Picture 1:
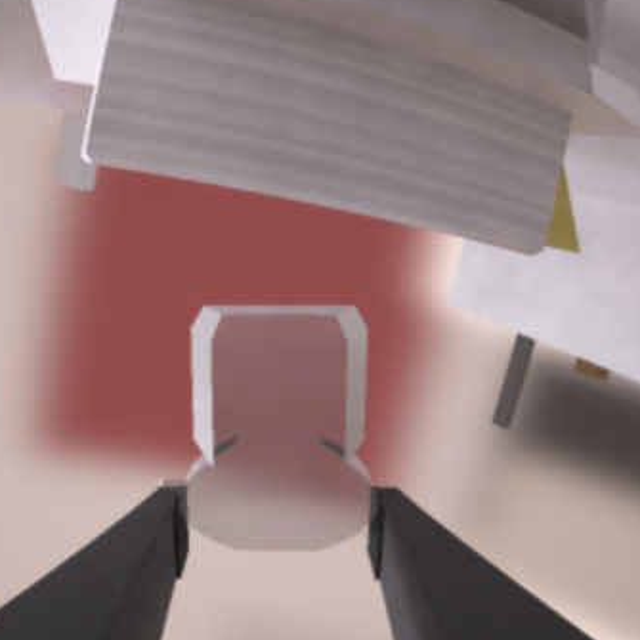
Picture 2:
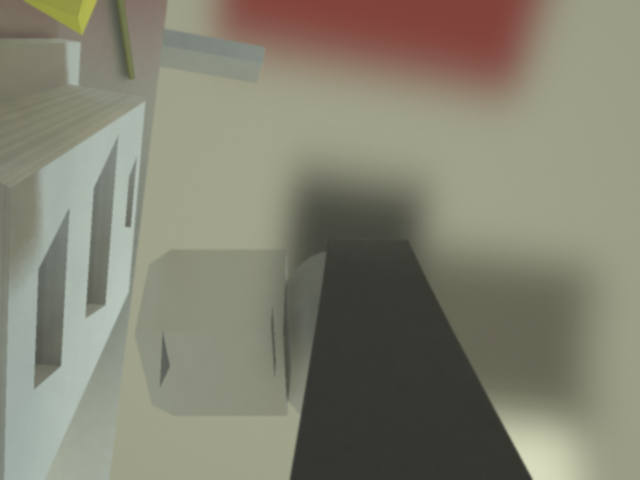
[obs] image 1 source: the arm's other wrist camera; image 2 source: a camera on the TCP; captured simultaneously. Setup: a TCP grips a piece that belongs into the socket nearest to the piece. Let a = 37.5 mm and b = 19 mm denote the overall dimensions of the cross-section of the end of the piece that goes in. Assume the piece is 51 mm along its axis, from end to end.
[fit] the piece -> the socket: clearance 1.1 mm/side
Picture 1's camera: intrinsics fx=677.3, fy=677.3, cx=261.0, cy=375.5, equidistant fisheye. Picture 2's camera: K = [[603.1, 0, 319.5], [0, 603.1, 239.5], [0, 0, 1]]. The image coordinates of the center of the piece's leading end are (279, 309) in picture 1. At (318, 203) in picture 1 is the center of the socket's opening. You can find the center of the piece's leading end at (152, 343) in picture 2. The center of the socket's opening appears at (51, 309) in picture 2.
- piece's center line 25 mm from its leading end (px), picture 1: (278, 431)
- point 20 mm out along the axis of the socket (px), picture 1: (298, 300)
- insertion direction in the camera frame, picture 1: [0.20, -0.94, -0.27]
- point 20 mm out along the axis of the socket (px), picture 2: (146, 318)
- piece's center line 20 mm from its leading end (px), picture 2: (243, 343)
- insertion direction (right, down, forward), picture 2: [-0.98, -0.13, -0.17]
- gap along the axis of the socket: 22.0 mm
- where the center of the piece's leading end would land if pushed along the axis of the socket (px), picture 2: (47, 333)
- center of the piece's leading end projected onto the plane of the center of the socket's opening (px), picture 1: (302, 200)
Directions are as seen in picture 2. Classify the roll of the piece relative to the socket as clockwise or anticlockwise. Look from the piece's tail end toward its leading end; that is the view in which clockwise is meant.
anticlockwise
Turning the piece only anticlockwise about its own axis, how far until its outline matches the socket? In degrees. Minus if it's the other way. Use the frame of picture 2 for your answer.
-17
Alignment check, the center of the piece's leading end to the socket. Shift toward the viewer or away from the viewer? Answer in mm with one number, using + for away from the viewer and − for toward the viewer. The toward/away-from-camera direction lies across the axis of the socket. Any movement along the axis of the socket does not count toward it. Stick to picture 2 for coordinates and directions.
0.3
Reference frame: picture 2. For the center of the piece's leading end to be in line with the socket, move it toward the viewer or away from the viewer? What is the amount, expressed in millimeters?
0.3 mm away
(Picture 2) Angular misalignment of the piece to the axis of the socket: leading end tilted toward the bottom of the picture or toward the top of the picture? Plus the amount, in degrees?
6° down
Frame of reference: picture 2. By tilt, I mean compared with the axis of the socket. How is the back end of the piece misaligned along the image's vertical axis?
Tilted up
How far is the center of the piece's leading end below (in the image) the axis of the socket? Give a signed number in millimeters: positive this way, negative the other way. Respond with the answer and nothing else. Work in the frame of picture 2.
5.2
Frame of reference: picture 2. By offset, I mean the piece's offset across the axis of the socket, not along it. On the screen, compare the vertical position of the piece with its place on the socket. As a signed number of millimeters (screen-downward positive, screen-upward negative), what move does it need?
-5.2 mm
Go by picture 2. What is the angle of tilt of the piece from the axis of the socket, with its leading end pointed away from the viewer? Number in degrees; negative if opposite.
11
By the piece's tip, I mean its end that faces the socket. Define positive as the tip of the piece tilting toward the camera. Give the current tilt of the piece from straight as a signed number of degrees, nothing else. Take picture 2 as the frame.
-11
